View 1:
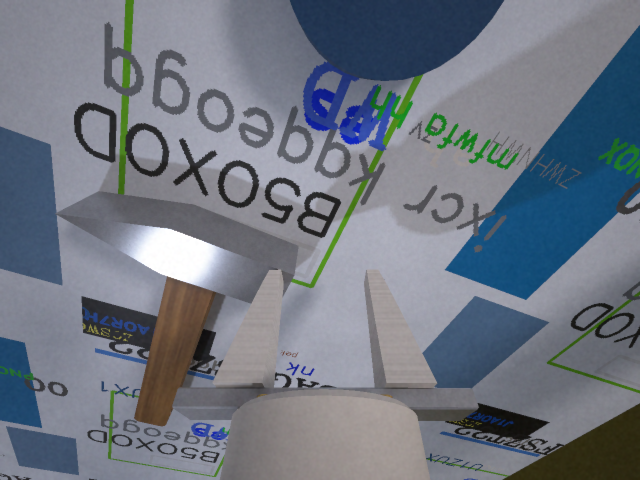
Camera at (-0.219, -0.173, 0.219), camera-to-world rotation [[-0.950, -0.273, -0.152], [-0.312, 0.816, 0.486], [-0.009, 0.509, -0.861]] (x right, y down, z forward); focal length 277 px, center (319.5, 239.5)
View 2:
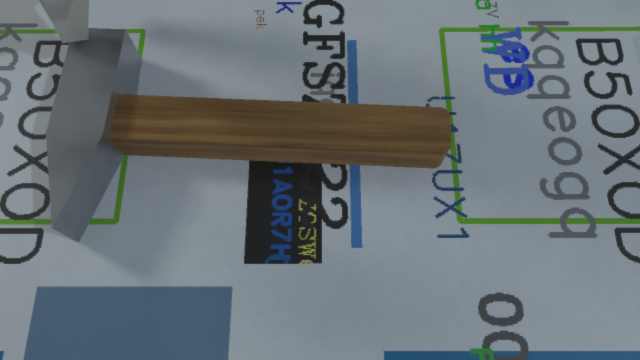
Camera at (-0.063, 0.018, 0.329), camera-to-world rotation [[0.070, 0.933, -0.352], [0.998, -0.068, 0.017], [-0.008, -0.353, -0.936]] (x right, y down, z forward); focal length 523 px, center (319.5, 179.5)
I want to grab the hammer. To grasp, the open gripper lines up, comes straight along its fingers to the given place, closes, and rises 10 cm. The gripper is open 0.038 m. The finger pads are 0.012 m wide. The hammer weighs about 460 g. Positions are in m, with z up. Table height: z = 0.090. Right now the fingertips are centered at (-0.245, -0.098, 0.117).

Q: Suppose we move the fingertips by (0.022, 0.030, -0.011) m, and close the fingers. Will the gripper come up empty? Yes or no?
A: Yes

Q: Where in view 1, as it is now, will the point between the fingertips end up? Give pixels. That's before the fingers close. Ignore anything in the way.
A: (266, 294)

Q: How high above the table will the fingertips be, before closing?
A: 0.016 m

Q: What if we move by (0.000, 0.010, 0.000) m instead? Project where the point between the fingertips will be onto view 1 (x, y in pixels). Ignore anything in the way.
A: (316, 292)

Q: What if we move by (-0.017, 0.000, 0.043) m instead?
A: (372, 368)
